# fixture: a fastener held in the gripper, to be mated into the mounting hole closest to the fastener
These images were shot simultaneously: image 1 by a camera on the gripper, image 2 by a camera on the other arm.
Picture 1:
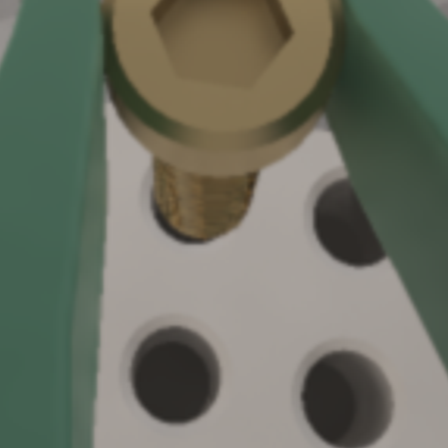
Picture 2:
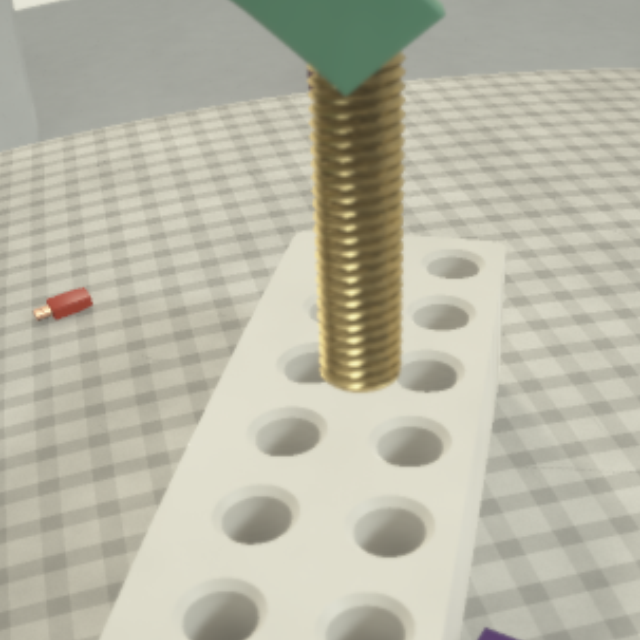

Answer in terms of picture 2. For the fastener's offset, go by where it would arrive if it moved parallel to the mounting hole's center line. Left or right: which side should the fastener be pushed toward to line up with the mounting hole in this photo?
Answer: right

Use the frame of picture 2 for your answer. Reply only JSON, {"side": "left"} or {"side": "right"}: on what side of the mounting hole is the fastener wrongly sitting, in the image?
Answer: {"side": "left"}

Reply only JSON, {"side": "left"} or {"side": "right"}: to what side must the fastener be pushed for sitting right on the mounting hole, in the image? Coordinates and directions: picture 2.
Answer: {"side": "right"}
